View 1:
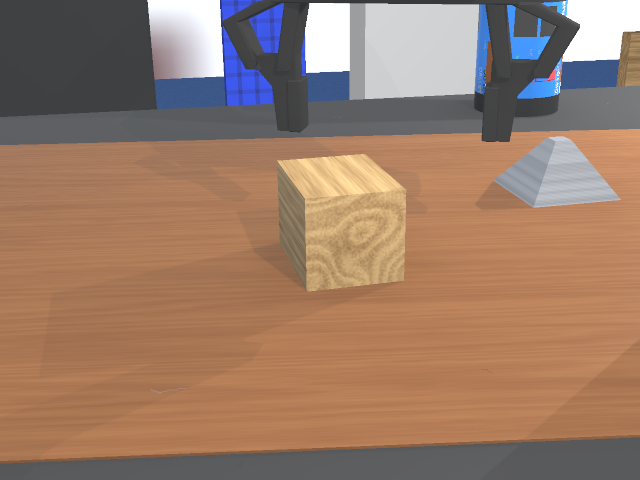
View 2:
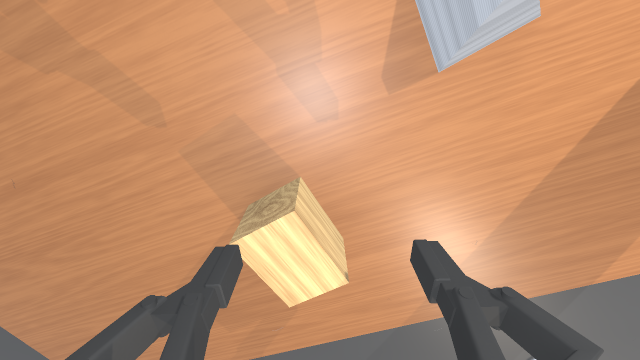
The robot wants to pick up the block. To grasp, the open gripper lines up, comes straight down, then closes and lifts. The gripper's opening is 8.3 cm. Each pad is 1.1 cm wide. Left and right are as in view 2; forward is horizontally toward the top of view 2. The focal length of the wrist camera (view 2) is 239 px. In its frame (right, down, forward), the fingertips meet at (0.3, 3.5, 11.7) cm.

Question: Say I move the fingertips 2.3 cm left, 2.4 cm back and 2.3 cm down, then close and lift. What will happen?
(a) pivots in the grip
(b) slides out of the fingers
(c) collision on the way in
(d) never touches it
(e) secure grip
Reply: e

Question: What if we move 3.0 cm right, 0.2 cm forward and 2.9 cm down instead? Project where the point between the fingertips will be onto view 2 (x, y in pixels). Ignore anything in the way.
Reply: (375, 215)

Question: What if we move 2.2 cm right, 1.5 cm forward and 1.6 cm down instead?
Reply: (366, 209)

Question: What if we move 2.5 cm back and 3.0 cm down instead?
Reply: (324, 249)

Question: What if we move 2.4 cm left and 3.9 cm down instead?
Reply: (286, 209)

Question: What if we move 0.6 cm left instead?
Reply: (313, 252)

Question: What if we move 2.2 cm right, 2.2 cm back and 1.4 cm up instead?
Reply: (372, 309)

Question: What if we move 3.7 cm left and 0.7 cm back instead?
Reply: (252, 263)
